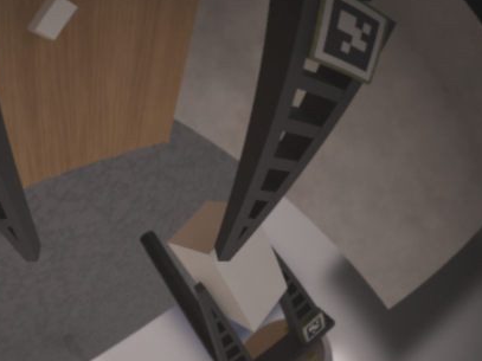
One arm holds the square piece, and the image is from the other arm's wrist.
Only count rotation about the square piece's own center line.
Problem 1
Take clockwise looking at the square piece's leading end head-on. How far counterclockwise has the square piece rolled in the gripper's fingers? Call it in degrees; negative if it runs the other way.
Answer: 17
